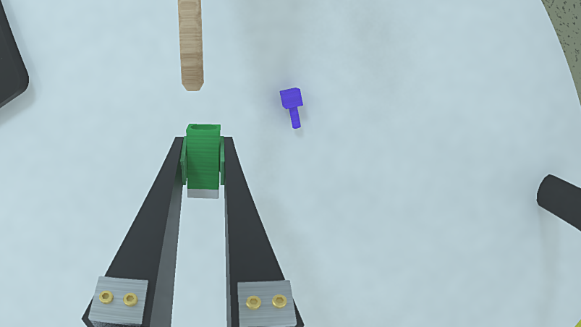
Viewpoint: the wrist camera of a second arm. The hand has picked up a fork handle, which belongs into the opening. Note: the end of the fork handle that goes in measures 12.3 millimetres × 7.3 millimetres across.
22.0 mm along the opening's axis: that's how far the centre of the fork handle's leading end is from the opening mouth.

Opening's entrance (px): [203, 127]
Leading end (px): [193, 90]
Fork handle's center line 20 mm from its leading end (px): [191, 54]
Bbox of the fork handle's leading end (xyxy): [186, 89, 199, 91]
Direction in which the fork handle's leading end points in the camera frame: [0.03, 0.93, 0.36]
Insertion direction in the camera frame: [-0.01, 0.96, 0.27]
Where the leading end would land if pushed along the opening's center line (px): [193, 128]
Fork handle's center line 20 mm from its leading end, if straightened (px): [193, 53]
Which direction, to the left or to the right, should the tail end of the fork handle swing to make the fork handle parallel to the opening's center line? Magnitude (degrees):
Right, 3 degrees
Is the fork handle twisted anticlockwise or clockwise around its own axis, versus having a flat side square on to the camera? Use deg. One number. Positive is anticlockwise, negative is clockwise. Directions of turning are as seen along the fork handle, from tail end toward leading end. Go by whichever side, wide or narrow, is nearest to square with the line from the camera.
-12
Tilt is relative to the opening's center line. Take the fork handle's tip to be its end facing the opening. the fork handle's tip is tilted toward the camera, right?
no
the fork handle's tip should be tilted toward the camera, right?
yes
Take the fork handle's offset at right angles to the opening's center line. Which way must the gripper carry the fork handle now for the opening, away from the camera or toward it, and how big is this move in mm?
Away from the camera, 3.3 mm.
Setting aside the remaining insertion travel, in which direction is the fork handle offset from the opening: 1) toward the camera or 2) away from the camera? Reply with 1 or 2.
1
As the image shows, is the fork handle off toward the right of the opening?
No
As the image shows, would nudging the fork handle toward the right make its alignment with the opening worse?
No
